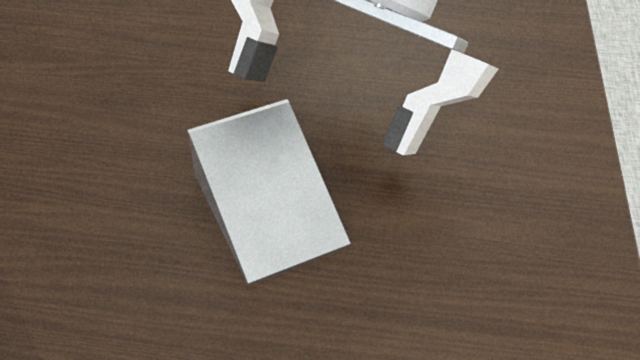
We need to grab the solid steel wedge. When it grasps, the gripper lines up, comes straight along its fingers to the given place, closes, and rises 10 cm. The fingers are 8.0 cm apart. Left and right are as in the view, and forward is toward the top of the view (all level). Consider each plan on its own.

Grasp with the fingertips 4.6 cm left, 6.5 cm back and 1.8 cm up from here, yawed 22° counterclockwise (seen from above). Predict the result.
The fingers miss it, and close on air.

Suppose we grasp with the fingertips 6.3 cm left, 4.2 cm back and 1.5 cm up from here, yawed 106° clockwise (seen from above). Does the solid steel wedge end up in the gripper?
No

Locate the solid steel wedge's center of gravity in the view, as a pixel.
[261, 181]
